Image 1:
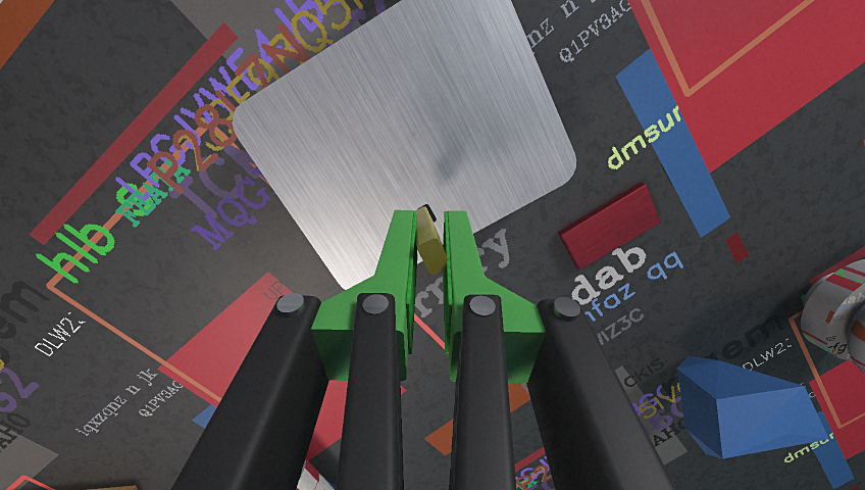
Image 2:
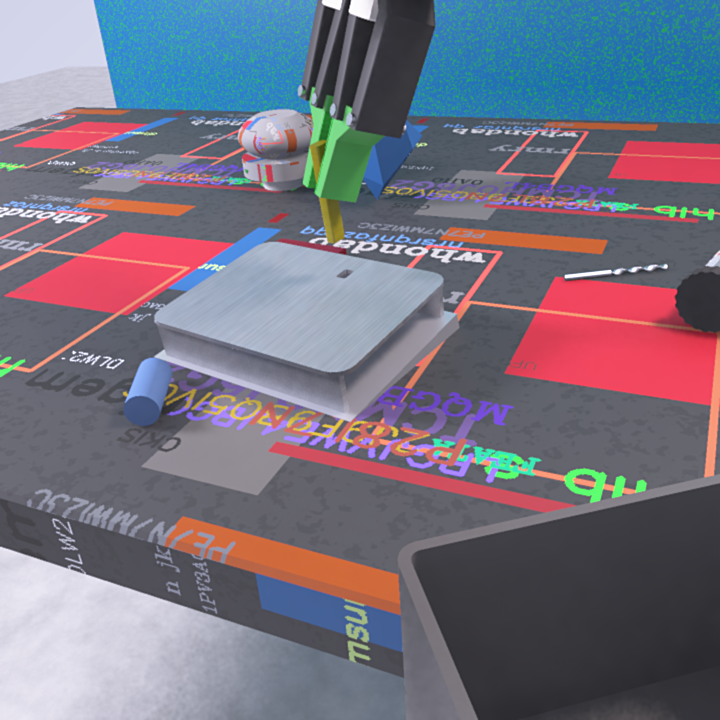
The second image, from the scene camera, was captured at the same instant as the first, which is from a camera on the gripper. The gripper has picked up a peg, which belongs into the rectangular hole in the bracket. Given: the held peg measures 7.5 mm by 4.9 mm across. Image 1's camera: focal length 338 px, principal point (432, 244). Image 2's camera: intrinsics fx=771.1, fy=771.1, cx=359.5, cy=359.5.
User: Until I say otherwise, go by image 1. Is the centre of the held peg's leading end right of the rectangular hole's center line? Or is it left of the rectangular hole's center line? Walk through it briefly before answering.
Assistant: Leading end at (423, 218), rectangular hole at (426, 215)
Gap along the axis ≈ 18.4 mm
Pushed straight in, it lands at (423, 209)
Its miss has a component of 3.3 px left
Scale that way ≈ 2.54 px/mm
Offset = 3.3 / 2.54 = 1.3 mm
Final answer: Left

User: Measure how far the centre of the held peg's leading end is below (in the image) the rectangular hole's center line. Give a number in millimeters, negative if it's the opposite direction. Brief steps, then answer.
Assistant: Leading end at (423, 218), rectangular hole at (426, 215)
Gap along the axis ≈ 18.4 mm
Pushed straight in, it lands at (423, 209)
Its miss has a component of 5.9 px up in the image
Scale that way ≈ 2.51 px/mm
Offset = 5.9 / 2.51 = 2.4 mm
Final answer: -2.4

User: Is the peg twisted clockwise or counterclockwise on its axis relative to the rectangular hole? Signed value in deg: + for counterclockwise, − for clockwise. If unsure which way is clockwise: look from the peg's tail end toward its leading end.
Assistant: -3

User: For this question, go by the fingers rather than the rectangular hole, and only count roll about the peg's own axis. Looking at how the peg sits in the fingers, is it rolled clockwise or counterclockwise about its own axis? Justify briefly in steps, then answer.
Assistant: Across its leading end, its midline runs from (417, 221) to (430, 215)
Square in the fingers, that would run from (416, 218) to (431, 218)
So it's rolled about 27° counterclockwise
Final answer: Counterclockwise
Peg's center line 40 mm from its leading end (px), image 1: (432, 252)
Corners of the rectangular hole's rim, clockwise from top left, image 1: (415, 209), (427, 202), (437, 220), (425, 226)
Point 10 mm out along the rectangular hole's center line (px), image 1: (427, 220)
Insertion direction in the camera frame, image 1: [-0.03, -0.28, 0.96]
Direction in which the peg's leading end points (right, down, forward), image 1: [-0.07, -0.27, 0.96]
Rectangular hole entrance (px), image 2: (345, 273)
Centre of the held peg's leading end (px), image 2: (336, 239)
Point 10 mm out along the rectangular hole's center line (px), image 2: (342, 254)
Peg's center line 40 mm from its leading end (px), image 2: (320, 150)
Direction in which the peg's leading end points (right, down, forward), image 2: [0.15, 0.84, 0.53]
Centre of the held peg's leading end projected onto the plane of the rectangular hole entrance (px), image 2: (341, 276)

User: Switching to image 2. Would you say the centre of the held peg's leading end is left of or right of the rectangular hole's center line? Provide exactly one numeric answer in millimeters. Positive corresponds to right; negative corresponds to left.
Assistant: -1.7
